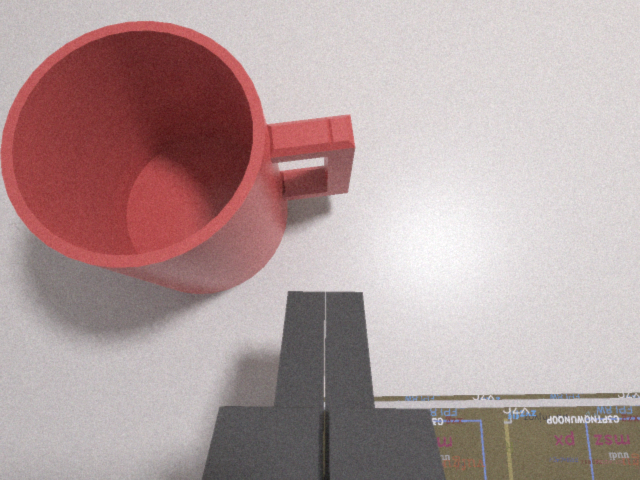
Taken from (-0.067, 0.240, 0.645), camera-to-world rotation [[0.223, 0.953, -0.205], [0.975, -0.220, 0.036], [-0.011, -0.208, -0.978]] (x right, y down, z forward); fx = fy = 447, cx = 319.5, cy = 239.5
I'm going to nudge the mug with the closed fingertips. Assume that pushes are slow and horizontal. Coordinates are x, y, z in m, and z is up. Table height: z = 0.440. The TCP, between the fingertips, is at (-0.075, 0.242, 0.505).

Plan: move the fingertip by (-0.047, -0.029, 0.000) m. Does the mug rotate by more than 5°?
No

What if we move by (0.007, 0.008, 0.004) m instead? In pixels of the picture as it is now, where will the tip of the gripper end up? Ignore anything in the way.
(355, 321)

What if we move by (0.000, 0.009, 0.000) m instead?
(353, 299)

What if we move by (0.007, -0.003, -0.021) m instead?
(321, 331)

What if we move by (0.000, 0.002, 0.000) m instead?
(330, 304)

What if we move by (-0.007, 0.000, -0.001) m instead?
(319, 282)

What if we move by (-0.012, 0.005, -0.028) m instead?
(330, 276)
